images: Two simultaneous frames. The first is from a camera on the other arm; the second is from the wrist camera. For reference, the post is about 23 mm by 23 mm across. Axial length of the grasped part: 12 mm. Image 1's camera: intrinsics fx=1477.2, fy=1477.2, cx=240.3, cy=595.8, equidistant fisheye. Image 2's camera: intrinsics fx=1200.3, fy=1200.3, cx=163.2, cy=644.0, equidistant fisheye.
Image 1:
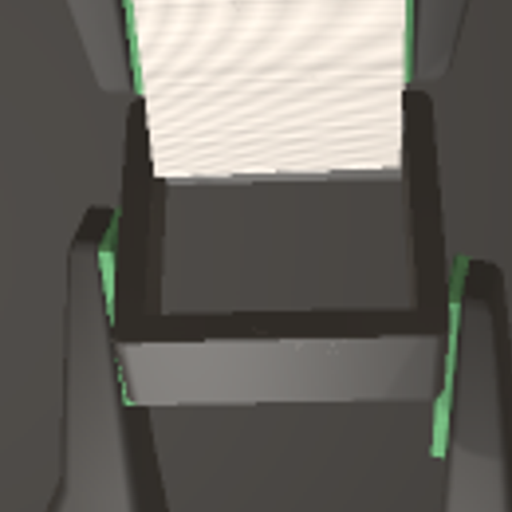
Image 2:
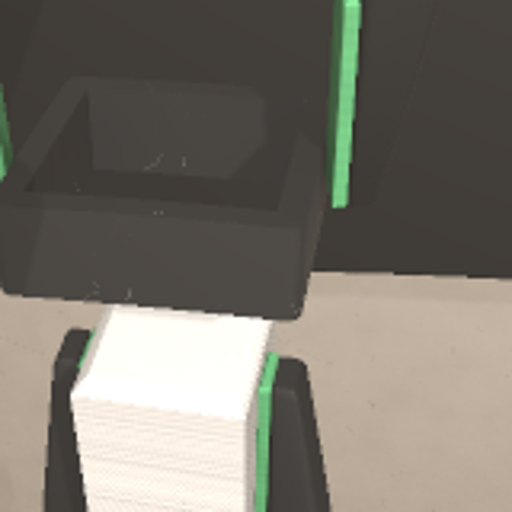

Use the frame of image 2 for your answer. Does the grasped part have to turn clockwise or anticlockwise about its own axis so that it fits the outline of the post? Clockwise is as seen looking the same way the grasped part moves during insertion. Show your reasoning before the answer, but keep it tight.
Across its leading end, its midline runs from (39, 219) to (317, 243)
Matched to the post, that would run from (41, 217) to (316, 245)
So it's rolled about 2° anticlockwise
Final answer: Clockwise
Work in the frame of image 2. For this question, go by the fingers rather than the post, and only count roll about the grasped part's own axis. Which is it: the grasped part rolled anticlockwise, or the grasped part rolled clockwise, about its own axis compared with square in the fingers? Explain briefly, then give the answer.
Across its leading end, its midline runs from (39, 219) to (317, 243)
Square in the fingers, that would run from (34, 235) to (317, 226)
So it's rolled about 13° clockwise
Final answer: Clockwise
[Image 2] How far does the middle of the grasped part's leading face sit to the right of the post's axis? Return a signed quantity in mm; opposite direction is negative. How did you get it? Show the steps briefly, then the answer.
Leading end at (175, 229), post at (176, 334)
Gap along the axis ≈ 15.8 mm
Pushed straight on, it lands at (180, 320)
Its miss has a component of 4.7 px to the right
Scale that way ≈ 7.52 px/mm
Offset = 4.7 / 7.52 = 0.6 mm
Final answer: 0.6
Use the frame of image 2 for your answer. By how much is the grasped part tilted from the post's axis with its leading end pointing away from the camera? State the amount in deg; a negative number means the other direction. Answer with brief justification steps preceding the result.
Leading end at (175, 229)
10 mm back along its center line: (174, 159)
If it were straight, that would be at (172, 165)
The difference has a component of 6.3 px further from the camera
At about 4.78 px/mm, that's 6.3 / 4.78 = 1.3 mm
Its tail end leans asin(1.3 / 10) = 7° that way, so its leading end points nearer to the camera
Final answer: -7
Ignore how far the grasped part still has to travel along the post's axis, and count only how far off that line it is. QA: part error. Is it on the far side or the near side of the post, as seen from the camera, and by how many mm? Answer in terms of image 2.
Far side, 2.7 mm
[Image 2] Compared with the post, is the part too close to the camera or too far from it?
Too far
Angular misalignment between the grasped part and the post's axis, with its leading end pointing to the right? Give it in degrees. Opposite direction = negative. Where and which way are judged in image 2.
-1
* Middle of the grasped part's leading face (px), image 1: (279, 205)
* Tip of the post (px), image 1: (274, 110)
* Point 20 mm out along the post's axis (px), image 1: (280, 250)
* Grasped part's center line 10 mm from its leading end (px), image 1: (283, 261)
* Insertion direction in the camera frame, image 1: [-0.05, -0.53, -0.85]
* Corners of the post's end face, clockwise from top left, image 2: (125, 279), (260, 297), (232, 395), (87, 375)
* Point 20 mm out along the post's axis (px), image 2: (170, 217)
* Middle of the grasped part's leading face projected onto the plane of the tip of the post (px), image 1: (274, 93)
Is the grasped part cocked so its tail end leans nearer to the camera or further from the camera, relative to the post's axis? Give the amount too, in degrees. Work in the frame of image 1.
Further, 8°
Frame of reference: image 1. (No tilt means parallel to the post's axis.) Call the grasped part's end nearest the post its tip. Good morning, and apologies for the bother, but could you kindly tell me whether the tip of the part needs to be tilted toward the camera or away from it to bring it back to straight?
Away
